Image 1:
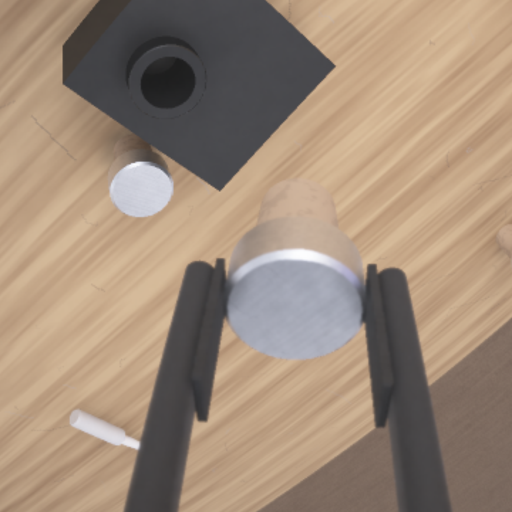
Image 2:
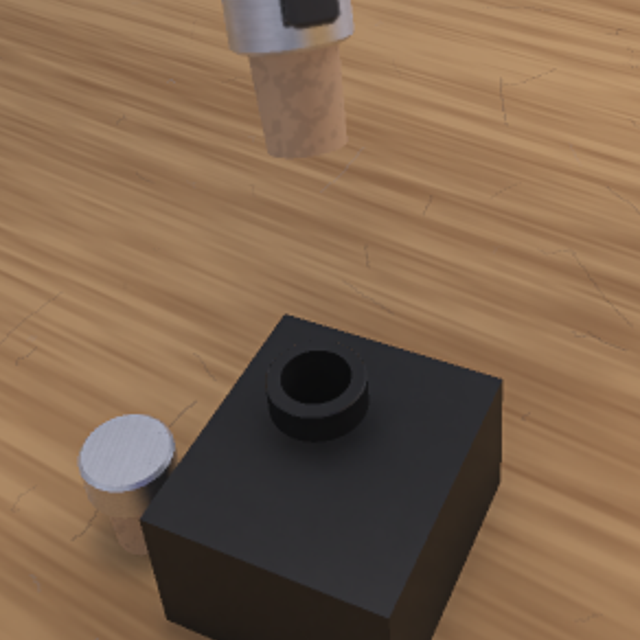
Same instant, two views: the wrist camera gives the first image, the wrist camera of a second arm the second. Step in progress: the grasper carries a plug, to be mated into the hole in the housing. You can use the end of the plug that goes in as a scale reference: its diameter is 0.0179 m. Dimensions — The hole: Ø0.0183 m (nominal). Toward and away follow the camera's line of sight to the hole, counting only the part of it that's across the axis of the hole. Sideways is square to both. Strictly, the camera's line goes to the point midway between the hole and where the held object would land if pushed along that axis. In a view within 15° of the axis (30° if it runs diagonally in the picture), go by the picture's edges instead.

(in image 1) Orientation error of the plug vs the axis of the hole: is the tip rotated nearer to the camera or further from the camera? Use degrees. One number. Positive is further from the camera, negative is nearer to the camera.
12

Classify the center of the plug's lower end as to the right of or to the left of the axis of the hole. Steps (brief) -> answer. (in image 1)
Tip at [298, 211], hole at [168, 83]
Gap along the axis ≈ 82.6 mm
Pushed straight in, it lands at [211, 76]
Its miss has a component of 41.8 px to the right
Scale that way ≈ 3.06 px/mm
Offset = 41.8 / 3.06 = 13.7 mm
Answer: right

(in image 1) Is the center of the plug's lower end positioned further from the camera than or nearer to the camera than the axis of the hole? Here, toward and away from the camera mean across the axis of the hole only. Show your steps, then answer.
Image 1: tip at [298, 211], hole at [168, 83]
Image 2: tip at [307, 146], hole at [315, 376]
Let g be the gap along the axis, d the offset away from image 1's camera, and s the offset to the right in image 1
s ≈ 13.6 mm
In image 1 it looks 36.5 mm out along the axis: 0.4 g + 0.92 d - 0.08 s = 36.5
In image 2 it looks 45.6 mm out along the axis: 0.68 g - 0.43 d - 0.59 s = 45.6
Solving: g = 82.1 mm, d = 5.2 mm
Answer: further

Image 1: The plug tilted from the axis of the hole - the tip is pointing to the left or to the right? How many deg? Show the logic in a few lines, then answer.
Tip at [298, 211]
30 mm back along its center line: [295, 298]
If it were straight, that would be at [355, 298]
The difference has a component of 52.2 px to the left
At about 5.58 px/mm, that's 52.2 / 5.58 = 9.4 mm
Its rear end leans asin(9.4 / 30) = 18° that way, so its tip points to the right
Answer: 18° right
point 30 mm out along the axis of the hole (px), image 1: [185, 121]
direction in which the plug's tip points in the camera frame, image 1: [-0.01, -0.46, 0.89]
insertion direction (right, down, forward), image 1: [-0.37, -0.48, 0.80]
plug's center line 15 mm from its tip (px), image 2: [296, 74]
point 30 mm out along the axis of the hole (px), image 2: [305, 290]
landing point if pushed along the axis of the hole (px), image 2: [335, 418]
